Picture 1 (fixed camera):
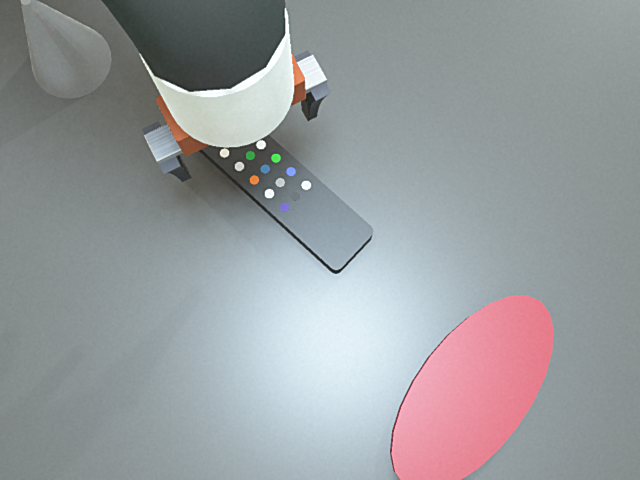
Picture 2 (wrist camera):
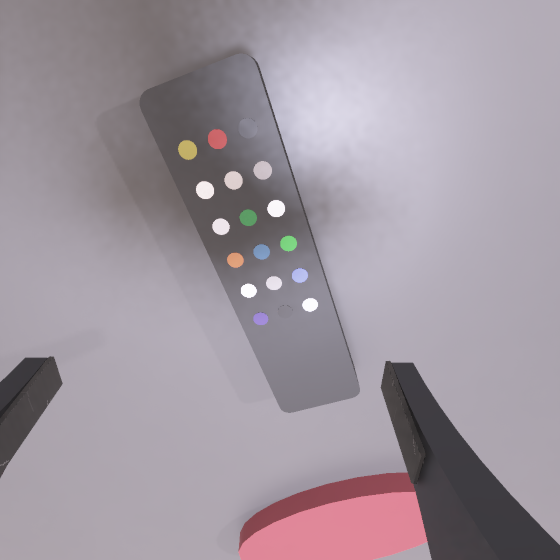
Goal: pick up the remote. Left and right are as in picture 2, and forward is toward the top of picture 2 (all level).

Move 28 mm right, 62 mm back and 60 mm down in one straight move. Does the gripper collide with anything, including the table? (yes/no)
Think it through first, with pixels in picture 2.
Path of the gripper's tip: (221, 371) to (305, 385)
Height above the table: 89 mm to 30 mm
Nothing is in the way.
Answer: no

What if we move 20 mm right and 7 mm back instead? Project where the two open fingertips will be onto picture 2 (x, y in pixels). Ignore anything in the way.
(138, 390) and (450, 394)

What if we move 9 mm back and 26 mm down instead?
(104, 337) and (361, 340)

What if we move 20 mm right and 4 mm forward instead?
(132, 358) and (461, 362)
